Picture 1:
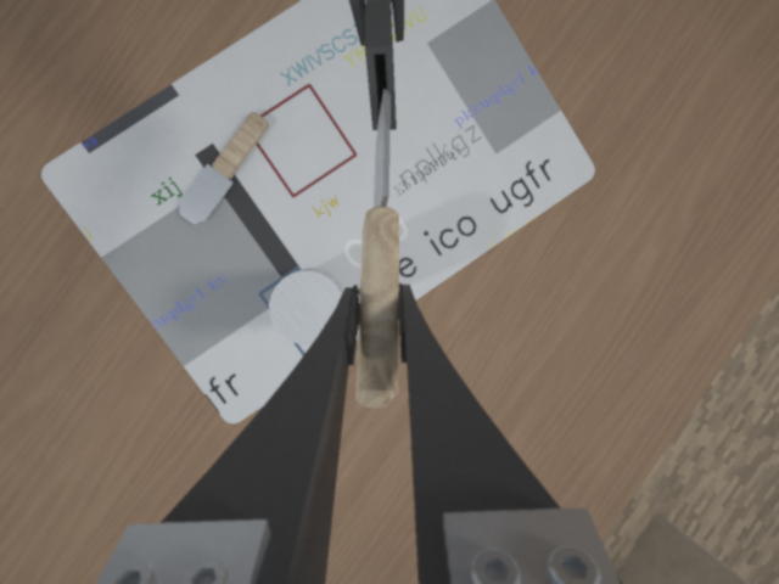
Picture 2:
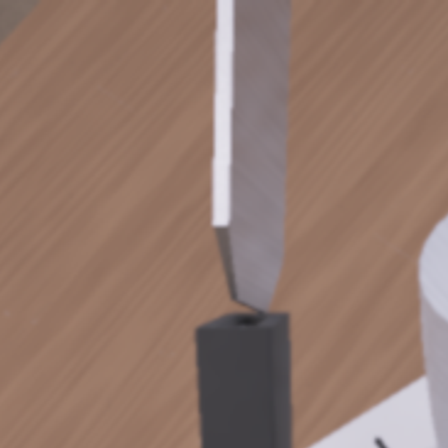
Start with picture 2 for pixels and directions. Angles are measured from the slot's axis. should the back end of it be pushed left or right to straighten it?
left
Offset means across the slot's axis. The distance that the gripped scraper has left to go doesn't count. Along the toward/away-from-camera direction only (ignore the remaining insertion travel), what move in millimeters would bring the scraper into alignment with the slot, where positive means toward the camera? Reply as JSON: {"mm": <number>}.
{"mm": 3.9}
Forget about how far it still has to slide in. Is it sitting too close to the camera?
No
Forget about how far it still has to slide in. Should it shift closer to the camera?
Yes
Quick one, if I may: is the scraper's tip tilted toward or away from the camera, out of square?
Toward
